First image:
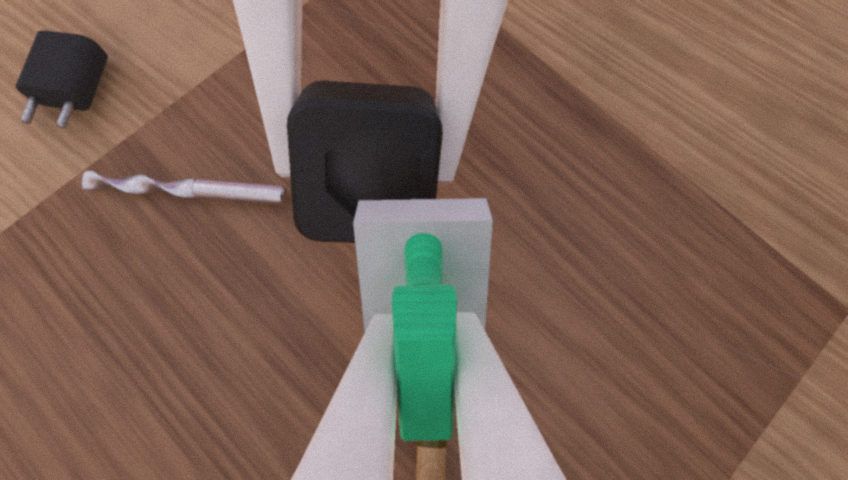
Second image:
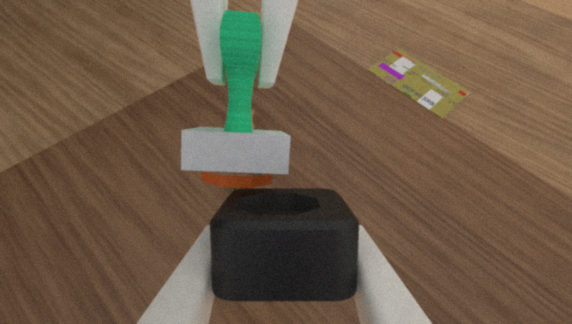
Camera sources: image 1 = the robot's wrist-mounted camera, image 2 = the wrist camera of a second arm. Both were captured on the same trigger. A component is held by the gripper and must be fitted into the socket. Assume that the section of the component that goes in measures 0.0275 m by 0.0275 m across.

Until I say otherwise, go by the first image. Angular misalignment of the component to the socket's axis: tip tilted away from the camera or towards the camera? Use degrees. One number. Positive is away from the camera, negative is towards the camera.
0

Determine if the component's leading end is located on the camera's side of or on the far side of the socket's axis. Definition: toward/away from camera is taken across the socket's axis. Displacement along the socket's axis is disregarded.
Far side

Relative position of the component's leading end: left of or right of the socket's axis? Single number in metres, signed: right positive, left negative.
+0.015

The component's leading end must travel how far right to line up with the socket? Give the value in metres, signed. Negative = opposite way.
-0.015

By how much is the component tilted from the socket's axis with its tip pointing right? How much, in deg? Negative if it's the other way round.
+3

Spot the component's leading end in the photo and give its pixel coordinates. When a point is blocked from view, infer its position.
(423, 245)

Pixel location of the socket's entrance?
(373, 176)

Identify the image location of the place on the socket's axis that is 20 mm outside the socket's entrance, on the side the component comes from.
(371, 206)

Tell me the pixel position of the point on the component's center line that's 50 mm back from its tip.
(425, 357)

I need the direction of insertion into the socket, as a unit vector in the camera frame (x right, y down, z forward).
[-0.06, -0.52, 0.85]

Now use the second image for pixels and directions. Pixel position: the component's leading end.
(237, 180)

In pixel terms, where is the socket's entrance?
(277, 202)

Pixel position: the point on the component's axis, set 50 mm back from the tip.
(242, 54)

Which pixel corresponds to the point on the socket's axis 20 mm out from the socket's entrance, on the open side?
(277, 144)

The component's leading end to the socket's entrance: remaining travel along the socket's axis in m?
0.003 m

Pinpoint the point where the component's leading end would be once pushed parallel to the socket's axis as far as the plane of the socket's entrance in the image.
(237, 188)

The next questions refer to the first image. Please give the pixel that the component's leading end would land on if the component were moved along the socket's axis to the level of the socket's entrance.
(422, 240)
